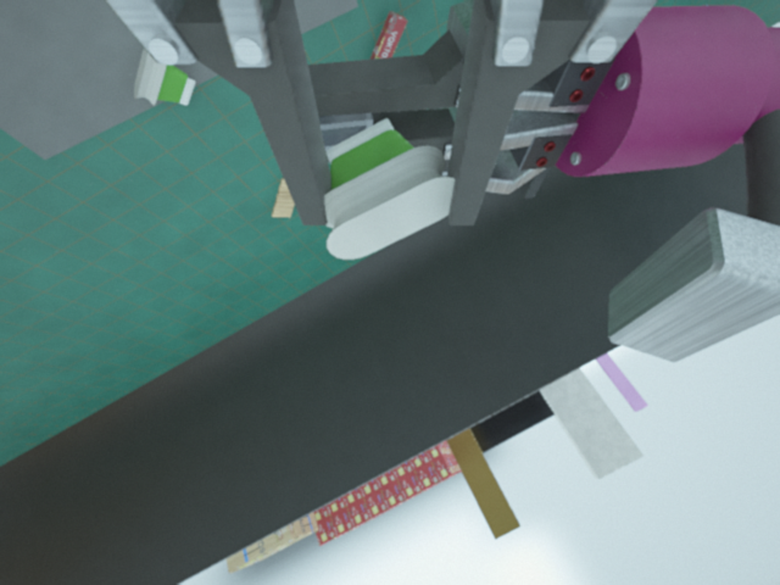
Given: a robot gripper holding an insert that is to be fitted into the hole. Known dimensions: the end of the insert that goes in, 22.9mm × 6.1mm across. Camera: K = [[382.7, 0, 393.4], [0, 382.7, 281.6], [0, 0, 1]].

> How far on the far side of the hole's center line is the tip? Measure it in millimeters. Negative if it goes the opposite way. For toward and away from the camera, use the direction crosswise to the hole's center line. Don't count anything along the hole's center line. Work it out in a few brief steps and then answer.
Tip at [359, 140], hole at [333, 137]
Gap along the axis ≈ 6.4 mm
Pushed straight in, it lands at [357, 128]
Its miss has a component of 6.8 px closer to the camera
Scale that way ≈ 2.45 px/mm
Offset = 6.8 / 2.45 = 2.8 mm
So: -2.8

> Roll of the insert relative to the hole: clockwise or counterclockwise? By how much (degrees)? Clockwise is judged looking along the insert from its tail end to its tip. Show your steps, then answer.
Across its tip, its midline runs from [332, 155] to [388, 125]
Matched to the hole, that would run from [329, 148] to [389, 133]
So it's rolled about 18° counterclockwise
So: Counterclockwise, 18°

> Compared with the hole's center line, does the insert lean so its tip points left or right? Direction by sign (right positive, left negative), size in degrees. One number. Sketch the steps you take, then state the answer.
Tip at [359, 140]
30 mm back along its center line: [388, 206]
If it were straight, that would be at [370, 209]
The difference has a component of 18.2 px right
At about 3.37 px/mm, that's 18.2 / 3.37 = 5.4 mm
Its tail end leans asin(5.4 / 30) = 10° that way, so its tip points left
So: -10

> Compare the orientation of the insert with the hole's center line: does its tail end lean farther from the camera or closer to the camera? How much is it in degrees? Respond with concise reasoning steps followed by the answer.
Tip at [359, 140]
30 mm back along its center line: [388, 206]
If it were straight, that would be at [370, 209]
The difference has a component of 0.1 px farther from the camera
At about 2.24 px/mm, that's 0.1 / 2.24 = 0.0 mm
Its tail end leans asin(0.0 / 30) = 0° that way
So: 0°

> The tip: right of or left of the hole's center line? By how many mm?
Right, 8.8 mm

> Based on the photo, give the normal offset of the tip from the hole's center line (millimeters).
9.2 mm
